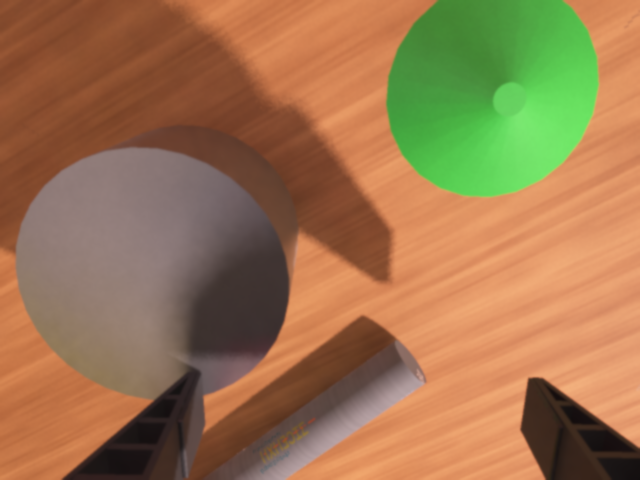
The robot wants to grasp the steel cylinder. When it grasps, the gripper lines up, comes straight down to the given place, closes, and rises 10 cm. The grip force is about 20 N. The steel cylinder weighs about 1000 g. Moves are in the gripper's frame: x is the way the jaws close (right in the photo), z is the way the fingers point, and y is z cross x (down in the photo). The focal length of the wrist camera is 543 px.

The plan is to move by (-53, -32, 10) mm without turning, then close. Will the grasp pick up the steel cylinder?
Yes.
